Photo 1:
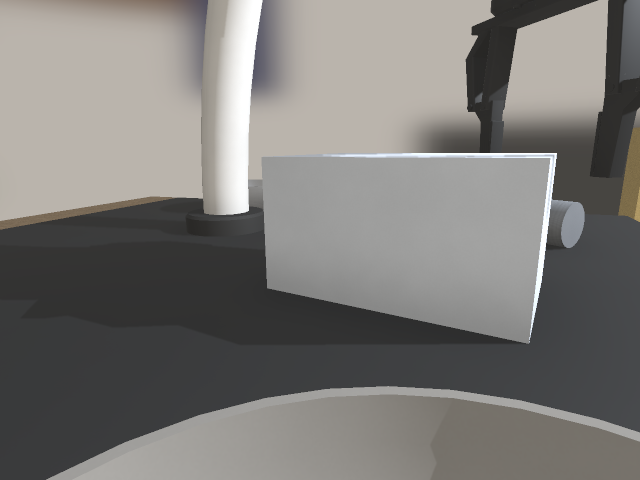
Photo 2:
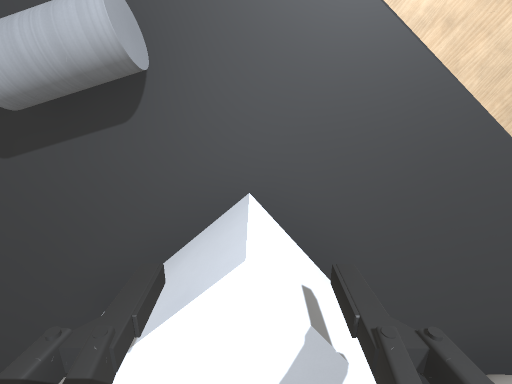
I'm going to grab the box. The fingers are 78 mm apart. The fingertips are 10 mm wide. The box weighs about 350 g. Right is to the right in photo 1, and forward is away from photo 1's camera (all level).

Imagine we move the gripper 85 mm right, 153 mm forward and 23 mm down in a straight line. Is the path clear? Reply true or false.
true
